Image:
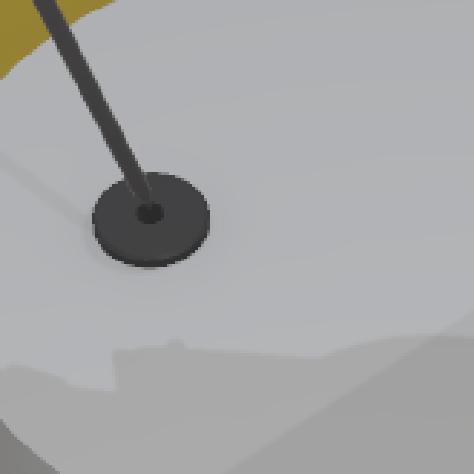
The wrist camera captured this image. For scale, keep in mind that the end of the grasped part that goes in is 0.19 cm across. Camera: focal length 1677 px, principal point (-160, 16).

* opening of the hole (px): (149, 213)
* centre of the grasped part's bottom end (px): (149, 207)
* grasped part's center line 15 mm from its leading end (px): (101, 112)
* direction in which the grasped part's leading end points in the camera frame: [0.42, 0.68, 0.60]
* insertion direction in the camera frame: [0.20, 0.74, 0.65]
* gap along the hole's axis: 17.2 mm
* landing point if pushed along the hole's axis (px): (163, 311)
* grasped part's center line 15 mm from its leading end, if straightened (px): (136, 104)
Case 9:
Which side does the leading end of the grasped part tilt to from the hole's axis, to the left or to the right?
right
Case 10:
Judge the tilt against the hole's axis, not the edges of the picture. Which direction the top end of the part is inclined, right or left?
It is inclined to the left.
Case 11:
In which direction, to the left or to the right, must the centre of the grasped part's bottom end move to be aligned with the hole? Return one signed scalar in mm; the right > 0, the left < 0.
-0.1
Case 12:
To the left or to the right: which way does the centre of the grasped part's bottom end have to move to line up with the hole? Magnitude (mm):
0.1 mm left
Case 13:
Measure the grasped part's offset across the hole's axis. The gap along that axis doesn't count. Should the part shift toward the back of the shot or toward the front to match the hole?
Toward the back
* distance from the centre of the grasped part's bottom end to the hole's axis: 14.2 mm
